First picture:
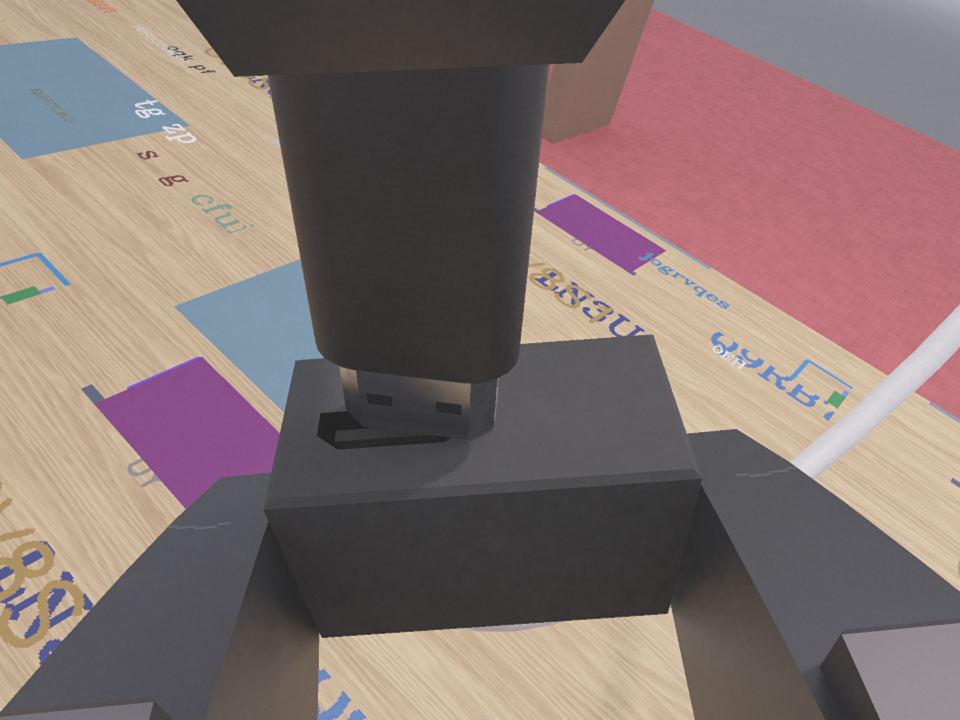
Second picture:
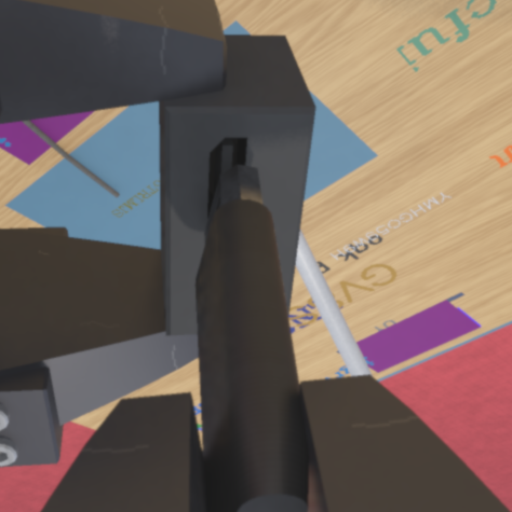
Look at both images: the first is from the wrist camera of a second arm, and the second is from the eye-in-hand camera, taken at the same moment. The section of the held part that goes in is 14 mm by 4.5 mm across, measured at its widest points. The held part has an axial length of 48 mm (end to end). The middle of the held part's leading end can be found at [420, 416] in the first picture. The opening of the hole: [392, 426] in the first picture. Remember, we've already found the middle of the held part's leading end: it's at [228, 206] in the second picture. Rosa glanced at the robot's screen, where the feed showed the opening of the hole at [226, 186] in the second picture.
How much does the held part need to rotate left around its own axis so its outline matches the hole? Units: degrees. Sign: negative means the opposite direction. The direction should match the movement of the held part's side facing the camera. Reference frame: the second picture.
10

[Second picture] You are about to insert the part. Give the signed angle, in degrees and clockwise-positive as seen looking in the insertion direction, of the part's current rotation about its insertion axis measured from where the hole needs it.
+10°

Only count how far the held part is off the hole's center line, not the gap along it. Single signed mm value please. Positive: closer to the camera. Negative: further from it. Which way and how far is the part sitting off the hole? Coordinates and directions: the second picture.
-2.7

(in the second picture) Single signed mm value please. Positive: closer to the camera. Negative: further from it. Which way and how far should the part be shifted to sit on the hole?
2.7

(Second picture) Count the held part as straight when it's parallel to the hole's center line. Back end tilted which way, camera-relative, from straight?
Away from the camera.

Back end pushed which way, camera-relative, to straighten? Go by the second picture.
Toward the camera.

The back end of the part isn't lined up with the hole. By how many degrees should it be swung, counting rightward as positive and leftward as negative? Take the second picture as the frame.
+3°
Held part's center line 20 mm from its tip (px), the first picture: [413, 240]
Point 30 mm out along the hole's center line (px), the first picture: [327, 122]
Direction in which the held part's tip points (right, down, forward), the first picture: [-0.03, 0.71, 0.71]
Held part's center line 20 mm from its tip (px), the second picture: [238, 313]
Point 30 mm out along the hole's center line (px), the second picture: [255, 338]
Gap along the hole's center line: 0.8 mm
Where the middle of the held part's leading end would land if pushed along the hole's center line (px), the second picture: [227, 203]
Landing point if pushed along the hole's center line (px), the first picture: [421, 422]

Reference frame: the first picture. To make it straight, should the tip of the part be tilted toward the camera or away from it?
The tip should be tilted 3° toward the camera.

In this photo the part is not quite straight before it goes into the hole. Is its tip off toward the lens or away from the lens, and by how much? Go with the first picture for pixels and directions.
Away from the lens, 3°
